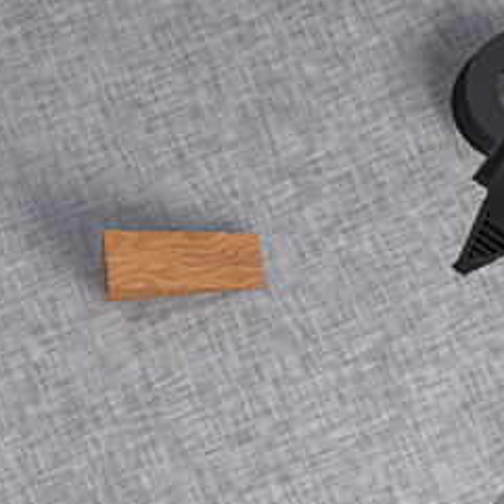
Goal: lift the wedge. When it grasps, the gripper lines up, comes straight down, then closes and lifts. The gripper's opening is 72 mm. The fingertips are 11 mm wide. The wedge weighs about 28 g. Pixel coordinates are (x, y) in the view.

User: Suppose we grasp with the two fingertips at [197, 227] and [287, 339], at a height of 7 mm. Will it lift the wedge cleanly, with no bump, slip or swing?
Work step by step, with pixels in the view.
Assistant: Way in: clear.
The fingers overlap it by 12 mm from their tips.
They meet a corner or a slope.
That's too steep for friction to hold.
Answer: No.
